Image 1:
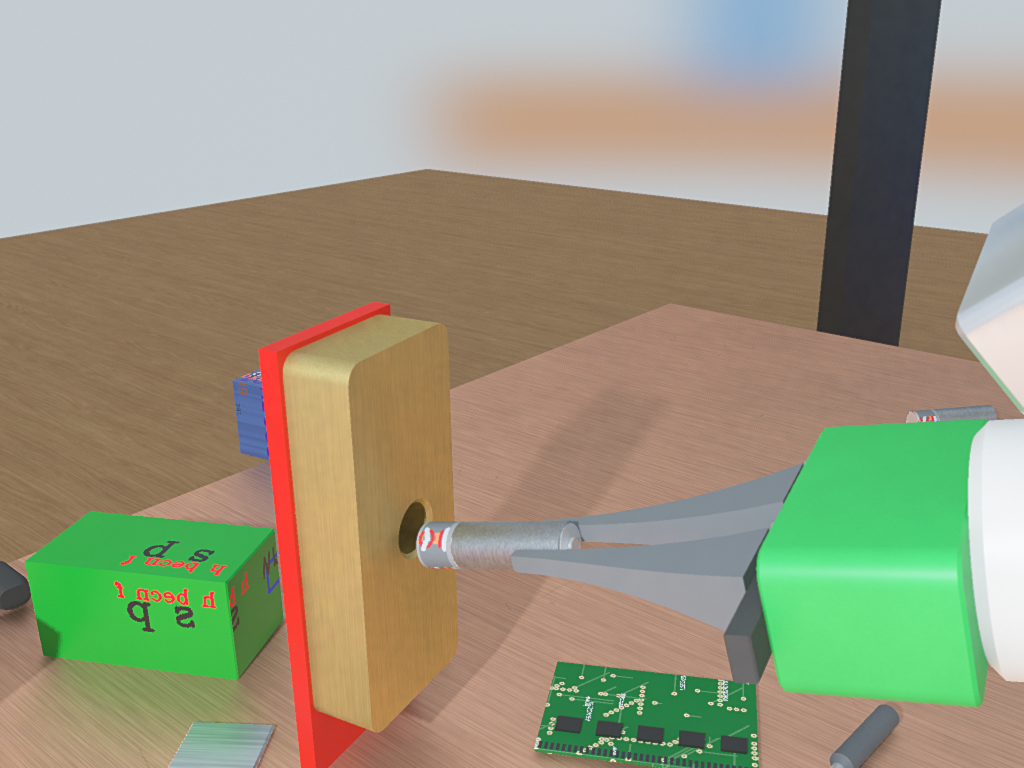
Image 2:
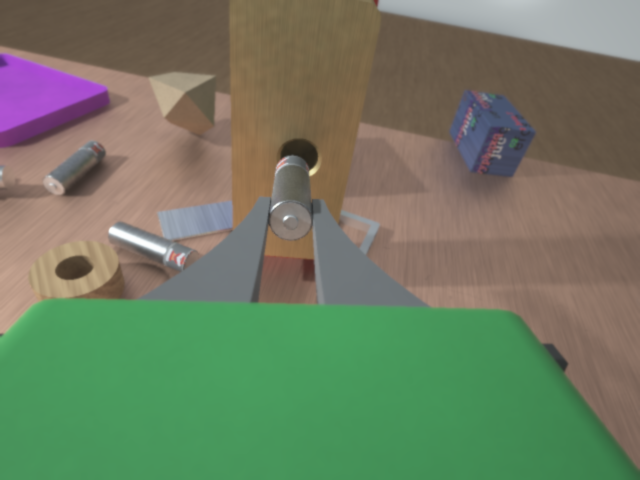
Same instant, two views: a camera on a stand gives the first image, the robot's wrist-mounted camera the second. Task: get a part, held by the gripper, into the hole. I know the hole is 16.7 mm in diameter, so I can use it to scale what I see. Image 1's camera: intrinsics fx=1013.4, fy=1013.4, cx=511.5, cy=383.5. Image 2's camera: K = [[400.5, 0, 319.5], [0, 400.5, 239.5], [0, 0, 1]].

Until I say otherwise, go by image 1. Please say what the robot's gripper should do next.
Tilt the part's back end 11° toward the bottom of the picture and 8° away from the viewer, pivoting on its tip. Shift the part 4 mm toward the top of the picture. Then guide it straight in.
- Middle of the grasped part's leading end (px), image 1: (429, 544)
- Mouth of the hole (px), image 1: (416, 528)
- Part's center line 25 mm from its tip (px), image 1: (497, 545)
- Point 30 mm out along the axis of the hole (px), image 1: (499, 550)
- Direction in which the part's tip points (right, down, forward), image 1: [-0.85, 0.08, 0.51]
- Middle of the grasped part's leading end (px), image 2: (292, 171)
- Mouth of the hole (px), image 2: (299, 158)
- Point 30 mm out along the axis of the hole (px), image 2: (297, 199)
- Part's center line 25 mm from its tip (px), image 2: (291, 193)
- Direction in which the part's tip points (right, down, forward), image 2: [-0.05, -0.47, 0.88]
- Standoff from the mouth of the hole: 6 mm
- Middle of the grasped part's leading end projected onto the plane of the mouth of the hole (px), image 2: (293, 164)
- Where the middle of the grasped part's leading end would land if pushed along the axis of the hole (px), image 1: (412, 540)
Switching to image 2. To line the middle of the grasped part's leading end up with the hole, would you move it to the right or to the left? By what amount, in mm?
3 mm right
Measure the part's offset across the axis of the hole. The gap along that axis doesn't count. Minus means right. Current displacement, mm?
3 mm
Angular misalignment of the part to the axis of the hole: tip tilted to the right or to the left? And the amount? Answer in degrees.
1° left
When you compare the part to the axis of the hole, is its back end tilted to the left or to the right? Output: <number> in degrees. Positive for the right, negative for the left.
+1
